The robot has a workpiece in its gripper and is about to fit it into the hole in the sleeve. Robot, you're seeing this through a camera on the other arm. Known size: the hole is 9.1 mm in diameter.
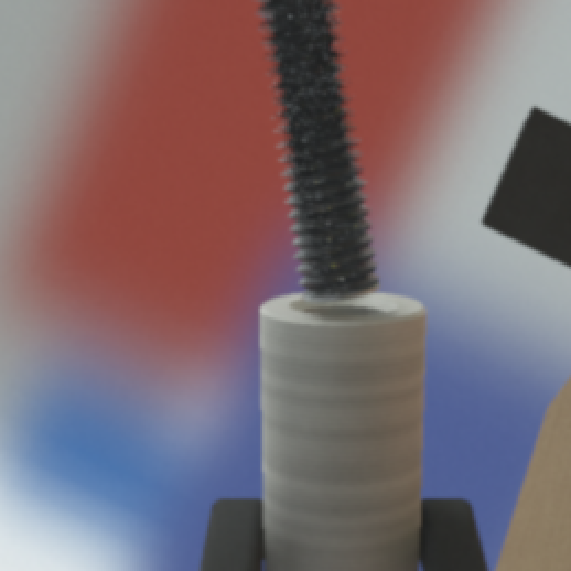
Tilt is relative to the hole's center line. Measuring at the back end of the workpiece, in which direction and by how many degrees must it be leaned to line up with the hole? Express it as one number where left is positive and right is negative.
-8.8°
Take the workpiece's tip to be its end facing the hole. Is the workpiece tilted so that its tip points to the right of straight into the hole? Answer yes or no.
yes
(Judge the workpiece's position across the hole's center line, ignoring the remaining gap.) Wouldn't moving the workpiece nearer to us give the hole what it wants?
No
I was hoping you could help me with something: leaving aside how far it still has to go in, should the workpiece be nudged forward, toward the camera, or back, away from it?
back
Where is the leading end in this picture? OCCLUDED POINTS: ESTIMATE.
(341, 294)
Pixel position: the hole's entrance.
(343, 305)
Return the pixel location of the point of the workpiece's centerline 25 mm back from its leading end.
(300, 19)
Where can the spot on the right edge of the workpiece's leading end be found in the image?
(380, 288)
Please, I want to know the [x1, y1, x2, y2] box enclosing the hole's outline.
[297, 297, 388, 313]
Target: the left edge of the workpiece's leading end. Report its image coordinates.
(302, 300)
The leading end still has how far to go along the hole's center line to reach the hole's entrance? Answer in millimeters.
1.7 mm
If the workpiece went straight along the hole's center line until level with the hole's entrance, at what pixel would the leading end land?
(341, 311)
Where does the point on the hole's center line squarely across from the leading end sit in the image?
(343, 288)
